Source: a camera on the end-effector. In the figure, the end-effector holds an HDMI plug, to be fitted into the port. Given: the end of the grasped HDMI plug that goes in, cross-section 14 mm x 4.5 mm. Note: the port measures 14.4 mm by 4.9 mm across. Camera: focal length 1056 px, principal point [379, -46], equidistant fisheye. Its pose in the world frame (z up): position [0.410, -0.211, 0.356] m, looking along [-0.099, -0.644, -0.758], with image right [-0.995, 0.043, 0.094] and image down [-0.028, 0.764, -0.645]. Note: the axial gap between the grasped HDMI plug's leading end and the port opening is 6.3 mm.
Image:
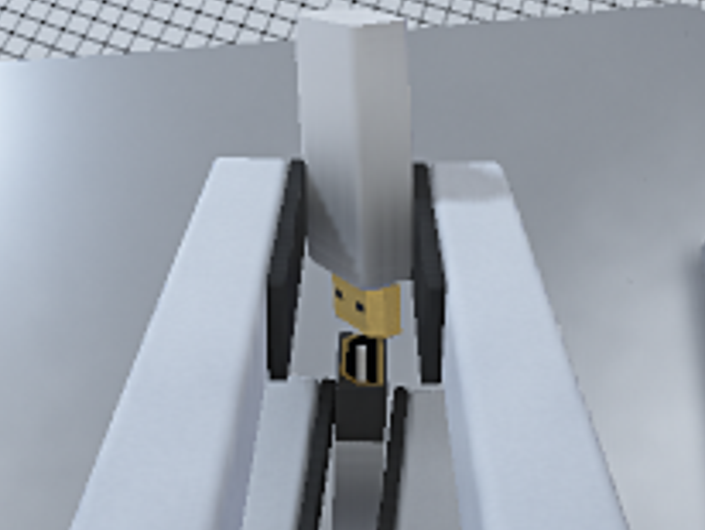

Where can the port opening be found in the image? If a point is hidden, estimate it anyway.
[362, 358]
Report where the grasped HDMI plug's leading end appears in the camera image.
[363, 322]
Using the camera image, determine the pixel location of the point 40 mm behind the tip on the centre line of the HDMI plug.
[351, 64]
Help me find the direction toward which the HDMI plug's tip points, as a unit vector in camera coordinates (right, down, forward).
[0.04, 1.00, 0.08]
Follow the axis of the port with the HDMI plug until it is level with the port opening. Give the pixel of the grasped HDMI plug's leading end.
[362, 358]
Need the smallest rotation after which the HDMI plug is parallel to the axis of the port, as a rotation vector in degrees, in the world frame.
[-5, -3, -3]
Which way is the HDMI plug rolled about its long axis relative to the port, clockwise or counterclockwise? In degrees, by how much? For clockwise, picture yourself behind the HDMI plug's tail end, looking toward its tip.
Counterclockwise, 31.0°
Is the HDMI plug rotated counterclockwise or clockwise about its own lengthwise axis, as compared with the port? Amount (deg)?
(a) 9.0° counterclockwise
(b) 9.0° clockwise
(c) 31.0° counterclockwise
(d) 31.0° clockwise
c
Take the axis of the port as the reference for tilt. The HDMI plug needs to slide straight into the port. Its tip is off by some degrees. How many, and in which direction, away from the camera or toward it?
4.2 degrees, toward the camera.
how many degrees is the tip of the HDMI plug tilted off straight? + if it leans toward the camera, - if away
+4.2°
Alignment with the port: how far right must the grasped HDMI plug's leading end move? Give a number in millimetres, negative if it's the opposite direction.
0.0
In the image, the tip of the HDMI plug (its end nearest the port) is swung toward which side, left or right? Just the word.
right
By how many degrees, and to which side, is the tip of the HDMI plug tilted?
4.9° to the right
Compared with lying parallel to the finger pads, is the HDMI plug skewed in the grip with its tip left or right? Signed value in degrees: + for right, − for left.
3.7
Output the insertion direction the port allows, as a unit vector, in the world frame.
[0.00, 0.66, -0.75]
